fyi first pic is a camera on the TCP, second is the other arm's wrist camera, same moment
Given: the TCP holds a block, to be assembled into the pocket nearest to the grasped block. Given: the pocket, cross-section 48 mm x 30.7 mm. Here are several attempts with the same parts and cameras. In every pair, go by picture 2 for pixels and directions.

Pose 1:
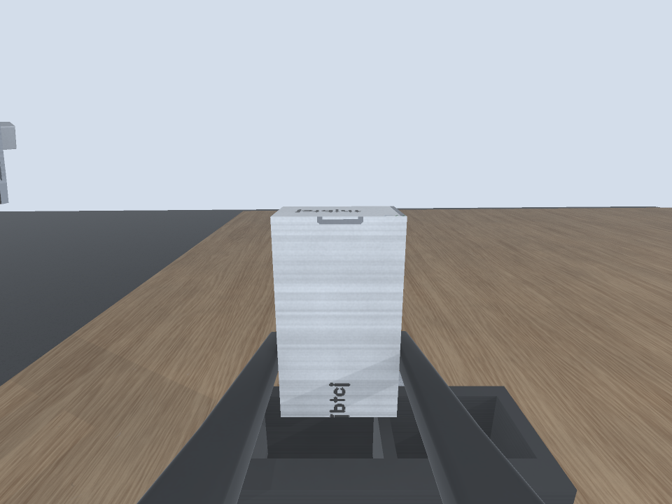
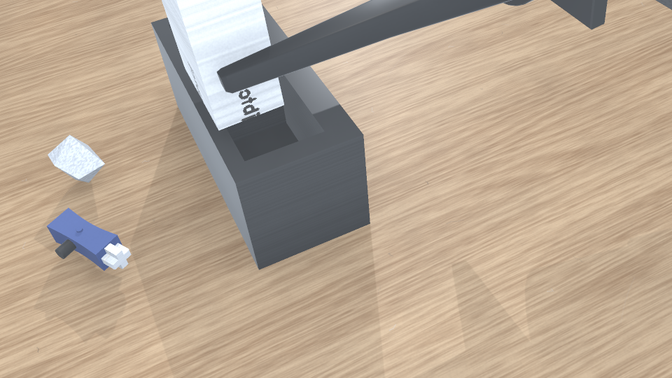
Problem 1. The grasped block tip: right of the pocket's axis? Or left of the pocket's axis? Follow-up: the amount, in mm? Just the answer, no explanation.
Left, 9 mm
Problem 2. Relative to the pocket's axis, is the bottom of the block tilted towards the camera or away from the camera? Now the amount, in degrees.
Away, 0.3°
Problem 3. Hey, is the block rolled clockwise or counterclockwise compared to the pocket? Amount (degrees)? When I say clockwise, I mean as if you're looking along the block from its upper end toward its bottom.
0.0°
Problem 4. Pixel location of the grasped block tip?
(232, 86)
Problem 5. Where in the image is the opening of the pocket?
(261, 108)

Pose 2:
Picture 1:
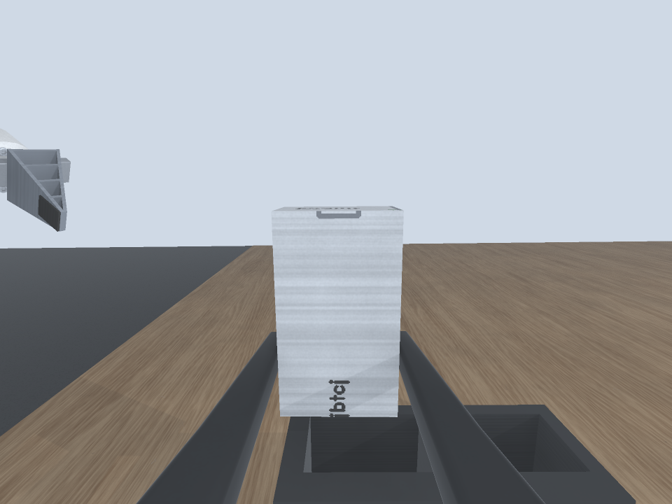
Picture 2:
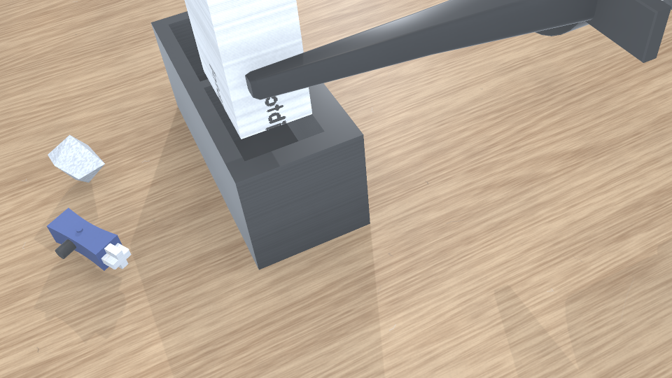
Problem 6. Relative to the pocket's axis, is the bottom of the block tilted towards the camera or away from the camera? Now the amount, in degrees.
0.0°
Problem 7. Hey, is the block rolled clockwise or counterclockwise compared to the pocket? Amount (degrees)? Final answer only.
Clockwise, 0.8°
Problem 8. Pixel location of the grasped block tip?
(255, 91)
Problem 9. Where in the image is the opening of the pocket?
(261, 108)

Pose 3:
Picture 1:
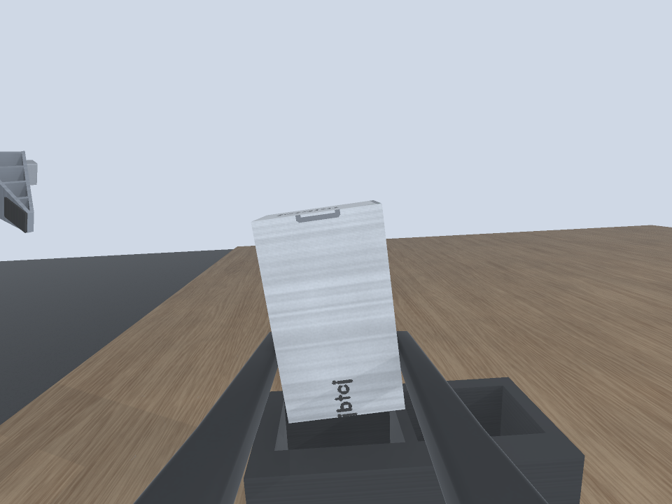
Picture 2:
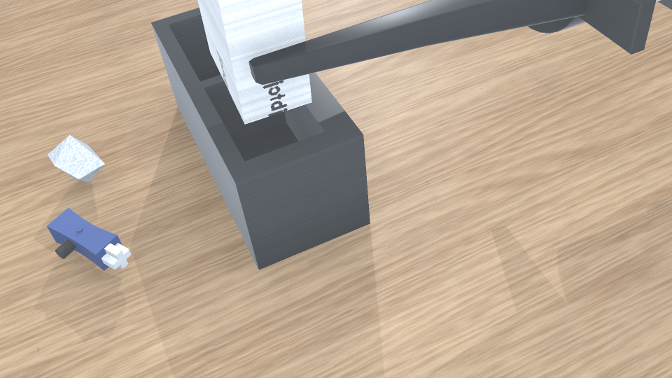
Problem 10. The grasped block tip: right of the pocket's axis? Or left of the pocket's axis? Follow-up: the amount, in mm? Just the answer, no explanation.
Right, 2 mm
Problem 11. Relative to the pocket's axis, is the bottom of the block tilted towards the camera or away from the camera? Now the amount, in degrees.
Away, 5.4°
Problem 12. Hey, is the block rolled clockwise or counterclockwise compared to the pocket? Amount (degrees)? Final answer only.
Clockwise, 2.4°
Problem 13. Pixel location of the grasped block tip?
(259, 76)
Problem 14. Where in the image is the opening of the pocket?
(261, 108)
